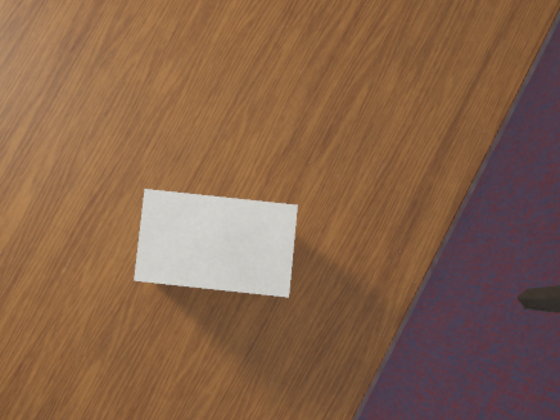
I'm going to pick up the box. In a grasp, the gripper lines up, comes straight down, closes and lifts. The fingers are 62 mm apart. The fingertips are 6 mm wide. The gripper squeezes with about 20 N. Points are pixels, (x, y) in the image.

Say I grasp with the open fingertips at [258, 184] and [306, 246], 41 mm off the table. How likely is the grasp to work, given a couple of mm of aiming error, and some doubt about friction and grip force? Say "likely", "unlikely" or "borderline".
unlikely
